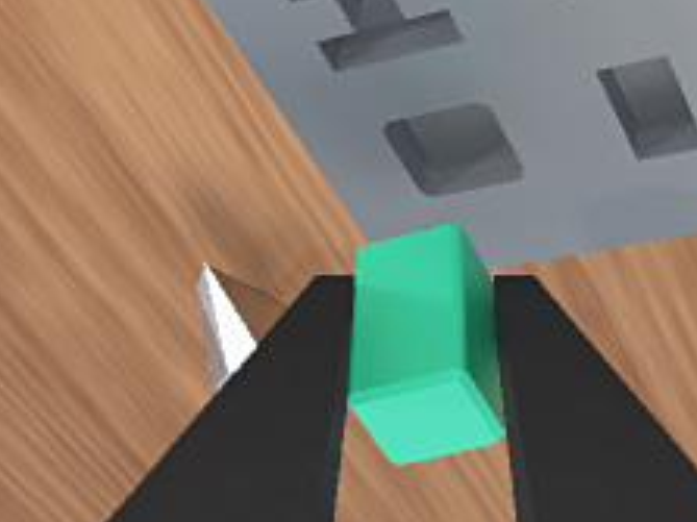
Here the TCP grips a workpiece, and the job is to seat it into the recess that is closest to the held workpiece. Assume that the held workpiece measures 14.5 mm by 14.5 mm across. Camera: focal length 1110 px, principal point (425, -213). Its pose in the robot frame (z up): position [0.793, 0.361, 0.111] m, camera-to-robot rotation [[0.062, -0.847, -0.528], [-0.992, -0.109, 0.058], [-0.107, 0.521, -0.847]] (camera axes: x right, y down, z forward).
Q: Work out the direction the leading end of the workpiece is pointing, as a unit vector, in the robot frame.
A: [-0.04, 0.10, -0.99]

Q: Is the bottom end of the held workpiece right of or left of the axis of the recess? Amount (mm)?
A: 2.0 mm left

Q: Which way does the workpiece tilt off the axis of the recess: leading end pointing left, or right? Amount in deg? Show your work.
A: Leading end at (426, 263)
20 mm back along its center line: (426, 416)
If it were straight, that would be at (407, 418)
The difference has a component of 18.4 px right
At about 8.78 px/mm, that's 18.4 / 8.78 = 2.1 mm
Its tail end leans asin(2.1 / 20) = 6° that way, so its leading end points left
Final answer: 6 degrees left

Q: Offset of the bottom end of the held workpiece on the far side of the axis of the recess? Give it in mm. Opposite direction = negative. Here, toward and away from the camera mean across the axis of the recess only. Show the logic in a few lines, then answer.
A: Leading end at (426, 263), recess at (454, 151)
Gap along the axis ≈ 12.1 mm
Pushed straight in, it lands at (435, 186)
Its miss has a component of 37.4 px away from the camera
Scale that way ≈ 4.88 px/mm
Offset = 37.4 / 4.88 = 7.7 mm
Final answer: 7.7

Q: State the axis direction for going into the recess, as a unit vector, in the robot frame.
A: [0.00, 0.00, -1.00]

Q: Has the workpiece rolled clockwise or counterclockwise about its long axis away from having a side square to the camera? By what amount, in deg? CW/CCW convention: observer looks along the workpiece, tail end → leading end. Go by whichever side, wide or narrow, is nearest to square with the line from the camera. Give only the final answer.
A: 22 degrees counterclockwise

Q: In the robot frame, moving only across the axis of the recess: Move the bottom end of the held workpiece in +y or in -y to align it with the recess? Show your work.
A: Move right ≈ 2.0 mm, along [0.00, -1.00, 0.00]
Move away from the camera ≈ -7.7 mm, along [-1.00, 0.00, 0.00]
y: 2.0 × -1.0 + -7.7 × 0.0 = -2.0 mm
Final answer: -y

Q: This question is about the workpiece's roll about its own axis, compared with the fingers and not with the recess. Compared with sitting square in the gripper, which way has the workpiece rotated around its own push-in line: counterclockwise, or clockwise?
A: It has rotated counterclockwise, by 22 degrees.

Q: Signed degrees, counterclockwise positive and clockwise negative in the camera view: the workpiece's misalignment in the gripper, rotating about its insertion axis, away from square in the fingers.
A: 22°

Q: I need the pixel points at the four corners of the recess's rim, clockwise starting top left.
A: (377, 124), (486, 100), (529, 178), (424, 199)

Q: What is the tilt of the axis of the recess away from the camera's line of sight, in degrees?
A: 50

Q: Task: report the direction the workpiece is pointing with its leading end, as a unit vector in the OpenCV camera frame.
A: [0.00, -0.50, 0.87]

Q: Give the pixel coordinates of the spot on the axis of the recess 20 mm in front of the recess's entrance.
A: (440, 284)
